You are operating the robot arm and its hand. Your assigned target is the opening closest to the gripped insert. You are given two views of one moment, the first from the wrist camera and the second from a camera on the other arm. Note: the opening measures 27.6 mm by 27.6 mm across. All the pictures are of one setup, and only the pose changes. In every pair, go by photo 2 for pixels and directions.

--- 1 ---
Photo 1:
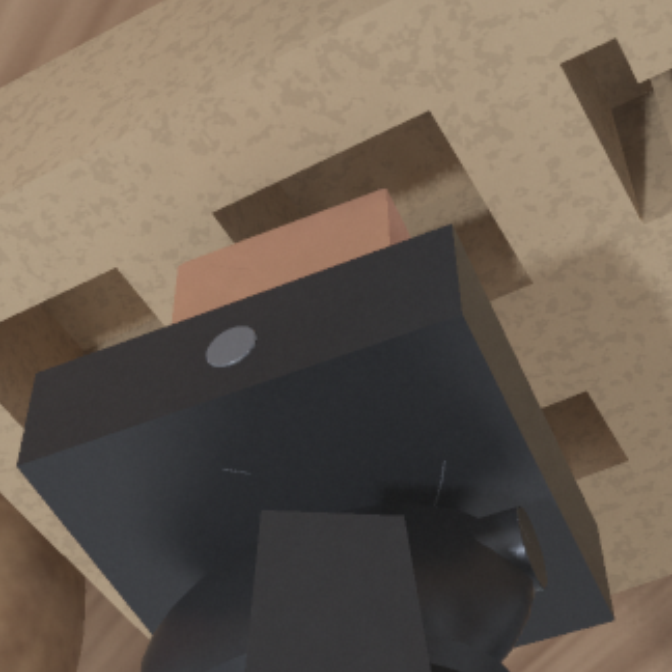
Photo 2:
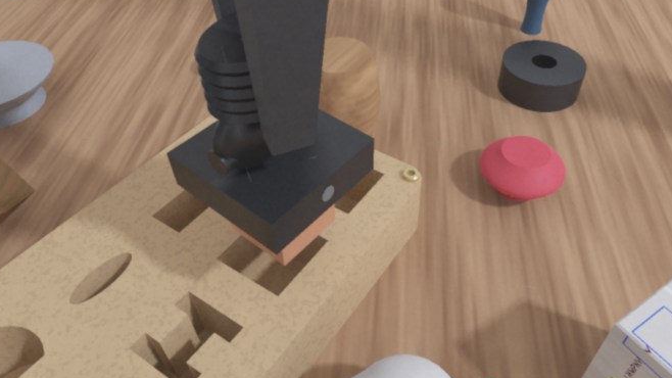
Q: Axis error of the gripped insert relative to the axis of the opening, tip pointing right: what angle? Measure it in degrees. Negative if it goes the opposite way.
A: -1

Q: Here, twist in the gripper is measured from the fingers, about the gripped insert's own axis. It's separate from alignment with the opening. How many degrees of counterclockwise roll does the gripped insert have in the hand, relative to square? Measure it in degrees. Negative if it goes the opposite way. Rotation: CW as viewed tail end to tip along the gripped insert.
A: +27

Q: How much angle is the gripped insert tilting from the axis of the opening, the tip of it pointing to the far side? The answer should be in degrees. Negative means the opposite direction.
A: +1

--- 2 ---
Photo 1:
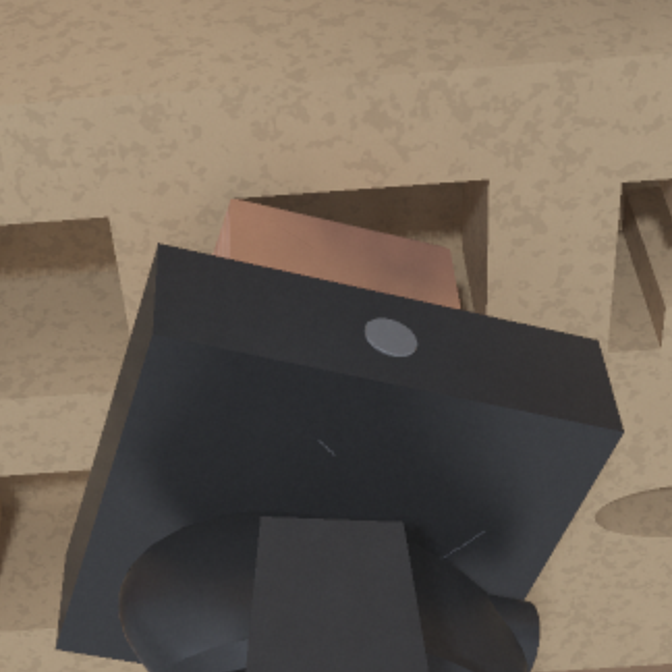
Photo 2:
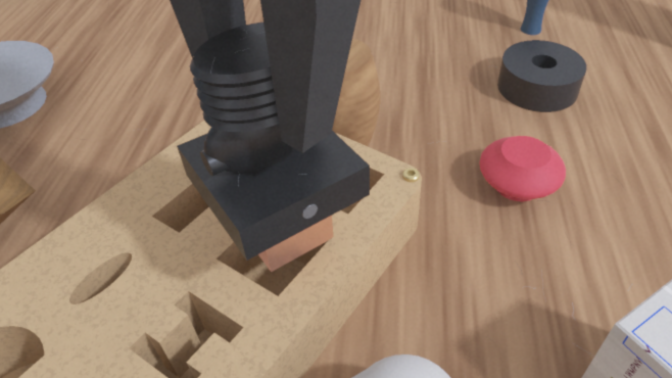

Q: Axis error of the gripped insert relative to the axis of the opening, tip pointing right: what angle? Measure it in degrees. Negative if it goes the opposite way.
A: 0

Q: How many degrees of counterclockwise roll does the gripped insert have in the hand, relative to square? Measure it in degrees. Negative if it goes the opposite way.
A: -14

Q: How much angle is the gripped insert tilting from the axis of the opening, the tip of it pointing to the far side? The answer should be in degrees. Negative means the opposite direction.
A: 0

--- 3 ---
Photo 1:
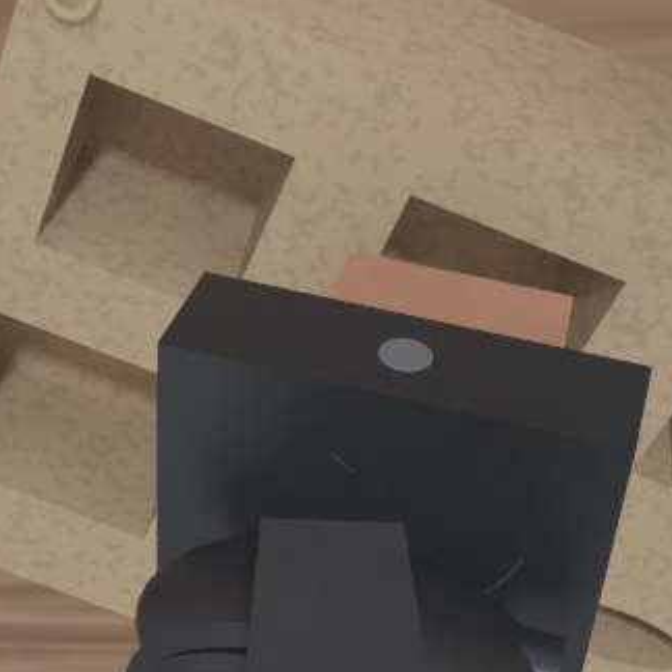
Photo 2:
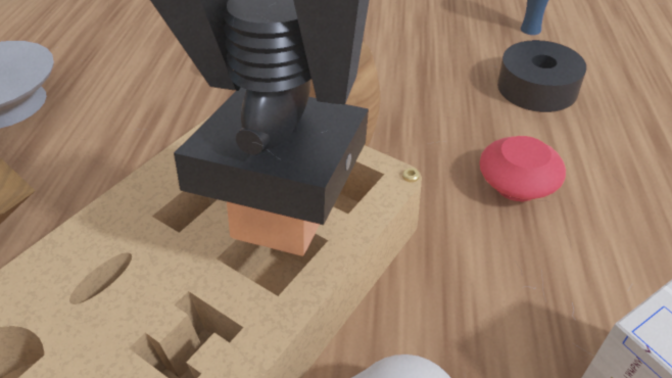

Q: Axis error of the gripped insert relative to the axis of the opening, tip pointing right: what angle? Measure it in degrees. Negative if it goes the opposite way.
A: -7

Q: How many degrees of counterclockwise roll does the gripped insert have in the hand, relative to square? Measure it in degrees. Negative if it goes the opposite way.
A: +1

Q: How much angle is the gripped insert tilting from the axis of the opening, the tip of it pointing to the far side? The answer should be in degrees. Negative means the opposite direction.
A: -6

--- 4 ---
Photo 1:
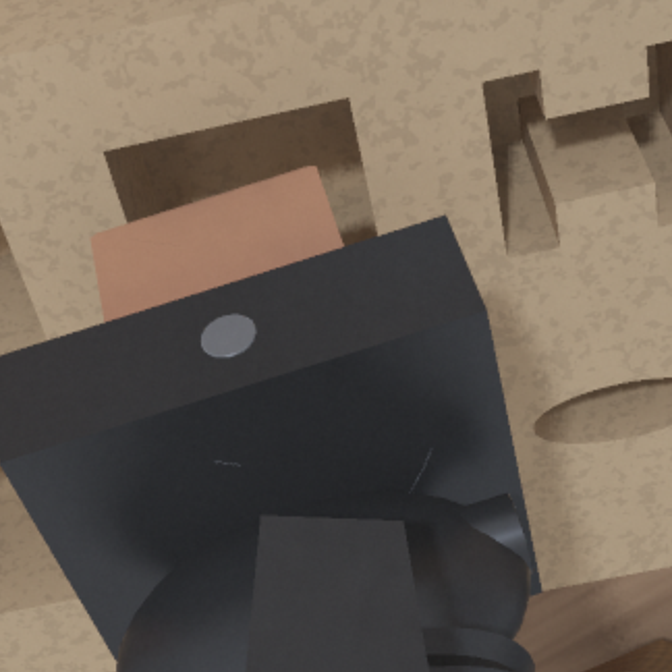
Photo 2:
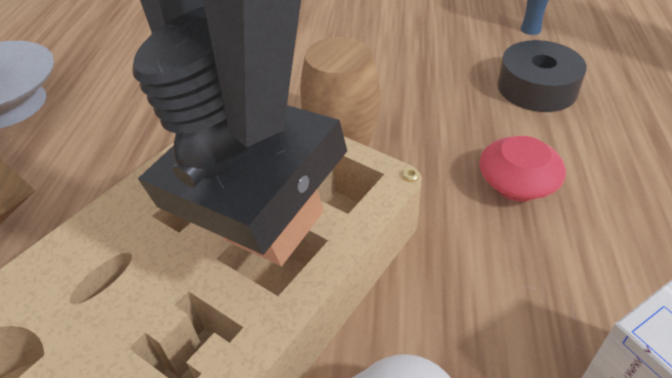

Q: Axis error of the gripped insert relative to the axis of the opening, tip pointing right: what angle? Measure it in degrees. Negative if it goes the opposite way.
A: +9

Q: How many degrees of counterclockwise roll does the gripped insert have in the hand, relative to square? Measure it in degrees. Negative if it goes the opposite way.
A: +17
